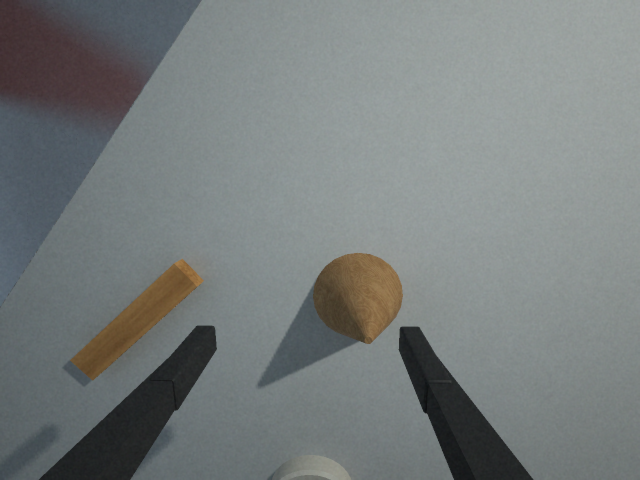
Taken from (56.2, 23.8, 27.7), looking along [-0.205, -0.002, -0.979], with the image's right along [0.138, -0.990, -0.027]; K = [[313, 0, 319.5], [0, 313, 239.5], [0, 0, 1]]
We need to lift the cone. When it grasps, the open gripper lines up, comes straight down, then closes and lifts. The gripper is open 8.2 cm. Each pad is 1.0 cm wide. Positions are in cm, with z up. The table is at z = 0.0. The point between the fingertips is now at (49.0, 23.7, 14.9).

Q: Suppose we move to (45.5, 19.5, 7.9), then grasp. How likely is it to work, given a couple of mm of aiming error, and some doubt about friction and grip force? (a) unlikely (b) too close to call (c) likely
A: b

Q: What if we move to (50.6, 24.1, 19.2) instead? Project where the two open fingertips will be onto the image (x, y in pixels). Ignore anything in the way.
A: (158, 361) and (427, 363)

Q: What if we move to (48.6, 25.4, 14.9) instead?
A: (179, 340) and (360, 341)
